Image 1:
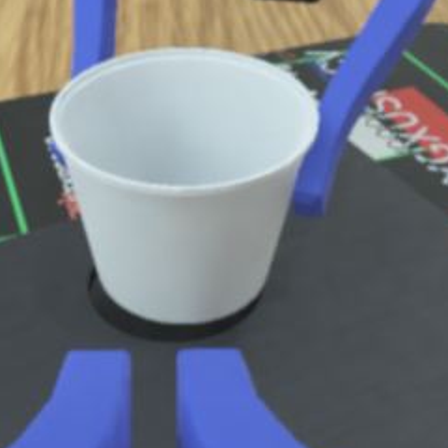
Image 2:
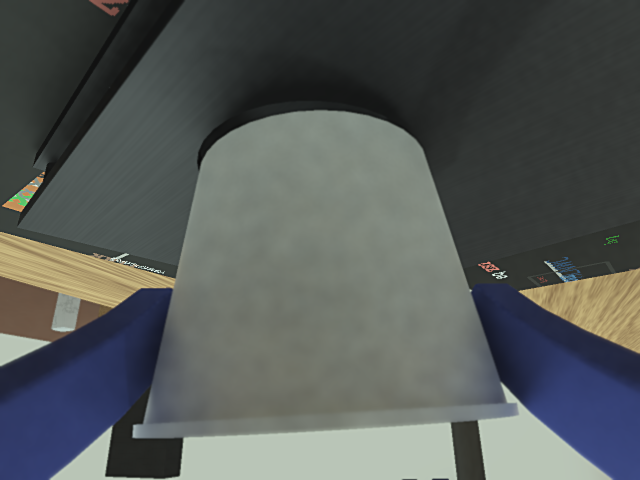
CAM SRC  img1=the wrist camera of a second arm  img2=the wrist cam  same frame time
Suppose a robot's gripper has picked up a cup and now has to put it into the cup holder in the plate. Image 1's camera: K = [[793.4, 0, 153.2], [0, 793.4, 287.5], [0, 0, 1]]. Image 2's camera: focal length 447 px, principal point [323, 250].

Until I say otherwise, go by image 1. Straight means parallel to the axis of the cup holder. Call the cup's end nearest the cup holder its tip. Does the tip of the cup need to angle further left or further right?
Further right
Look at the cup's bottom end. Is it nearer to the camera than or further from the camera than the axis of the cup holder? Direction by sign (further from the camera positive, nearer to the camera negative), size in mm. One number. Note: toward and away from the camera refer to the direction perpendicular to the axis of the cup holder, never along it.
3.5
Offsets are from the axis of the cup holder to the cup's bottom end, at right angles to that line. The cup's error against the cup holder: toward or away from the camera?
Away
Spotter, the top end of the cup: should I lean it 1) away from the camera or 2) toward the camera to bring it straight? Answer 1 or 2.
1
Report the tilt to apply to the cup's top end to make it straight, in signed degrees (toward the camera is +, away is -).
-2°
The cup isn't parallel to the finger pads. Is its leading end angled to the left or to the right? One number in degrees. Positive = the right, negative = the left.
-2
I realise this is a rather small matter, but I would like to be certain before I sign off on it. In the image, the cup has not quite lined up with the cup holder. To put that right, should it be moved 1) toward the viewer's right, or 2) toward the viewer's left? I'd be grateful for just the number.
2
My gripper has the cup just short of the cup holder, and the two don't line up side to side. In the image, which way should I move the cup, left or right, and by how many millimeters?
Left, 2.5 mm
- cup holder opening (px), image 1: [175, 280]
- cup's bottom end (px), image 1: [182, 263]
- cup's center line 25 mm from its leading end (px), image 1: [183, 200]
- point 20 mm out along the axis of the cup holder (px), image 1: [173, 230]
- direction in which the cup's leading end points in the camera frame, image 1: [0.02, 0.73, 0.68]
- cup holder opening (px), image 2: [310, 175]
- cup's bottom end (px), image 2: [314, 180]
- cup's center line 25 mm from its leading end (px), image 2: [319, 278]
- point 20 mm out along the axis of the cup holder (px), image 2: [310, 247]
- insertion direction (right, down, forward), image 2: [-0.01, -0.93, 0.37]
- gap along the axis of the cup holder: 4.1 mm
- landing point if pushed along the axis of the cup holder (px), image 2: [314, 166]
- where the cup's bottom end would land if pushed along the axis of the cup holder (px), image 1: [183, 273]
